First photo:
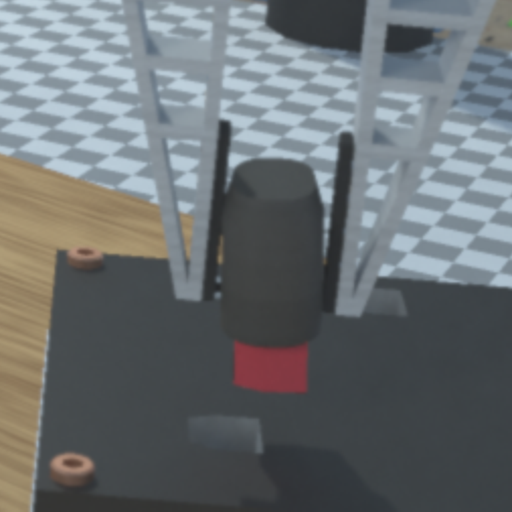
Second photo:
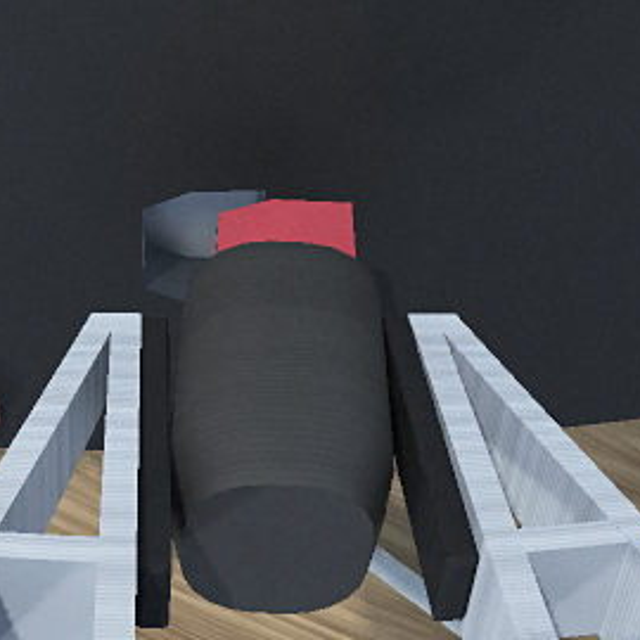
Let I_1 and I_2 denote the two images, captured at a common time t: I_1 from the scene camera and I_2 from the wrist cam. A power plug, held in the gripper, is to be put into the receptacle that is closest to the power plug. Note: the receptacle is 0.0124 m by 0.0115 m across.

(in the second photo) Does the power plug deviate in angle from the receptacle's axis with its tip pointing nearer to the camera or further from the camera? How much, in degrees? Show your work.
If it were straight, the power plug would be seen about 30° from end-on
It's seen about 37° from end-on
Its rear end leans 37 - 30 = 7° further from the camera, so its tip points nearer to the camera
So: 7° nearer

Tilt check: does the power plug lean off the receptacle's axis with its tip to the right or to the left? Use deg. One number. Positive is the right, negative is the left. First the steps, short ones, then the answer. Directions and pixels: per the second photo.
Tip at x=280, y=253
30 mm back along its center line: x=277, y=505
If it were straight, that would be at x=317, y=461
The difference has a component of 44.4 px to the left
At about 14.64 px/mm, that's 44.4 / 14.64 = 3.0 mm
Its rear end leans asin(3.0 / 30) = 6° that way, so its tip points to the right
So: +6

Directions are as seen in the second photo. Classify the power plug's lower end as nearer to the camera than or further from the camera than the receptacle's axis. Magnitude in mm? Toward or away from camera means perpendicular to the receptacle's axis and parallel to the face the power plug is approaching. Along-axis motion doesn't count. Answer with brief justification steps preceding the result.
The second photo: tip at x=280, y=253, receptacle at x=203, y=249
The first photo: tip at x=269, y=371, receptacle at x=224, y=432
Let g be the gap along the axis, d the offset away from the second photo's camera, and s the offset to the right in the second photo
s ≈ 7.0 mm
In the second photo it looks 0.9 mm out along the axis: 0.49 g + 0.87 d - 0.05 s = 0.9
In the first photo it looks 10.3 mm out along the axis: 0.91 g - 0.42 d + 0.08 s = 10.3
Solving: g = 9.0 mm, d = -3.6 mm
So: 3.6 mm nearer
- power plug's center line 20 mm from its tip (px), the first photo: x=272, y=261
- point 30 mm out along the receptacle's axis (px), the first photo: x=242, y=255
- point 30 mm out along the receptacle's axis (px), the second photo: x=215, y=436
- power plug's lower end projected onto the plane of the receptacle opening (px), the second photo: x=272, y=207
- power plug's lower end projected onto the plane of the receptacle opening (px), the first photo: x=264, y=424
